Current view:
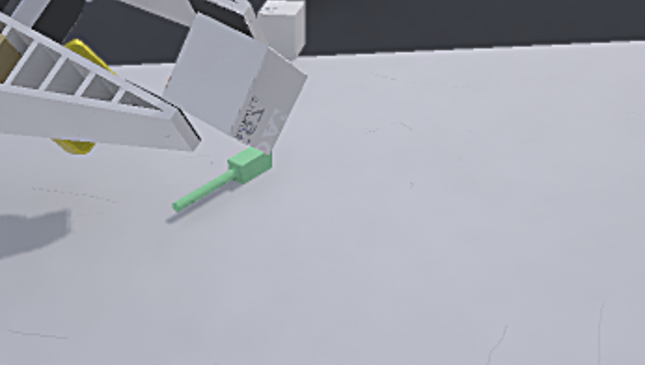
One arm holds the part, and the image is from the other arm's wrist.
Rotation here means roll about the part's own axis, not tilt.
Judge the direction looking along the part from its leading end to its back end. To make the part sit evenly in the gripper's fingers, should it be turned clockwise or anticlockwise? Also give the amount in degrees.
clockwise, 19.8 degrees

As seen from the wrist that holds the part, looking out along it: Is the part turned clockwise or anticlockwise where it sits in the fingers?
clockwise
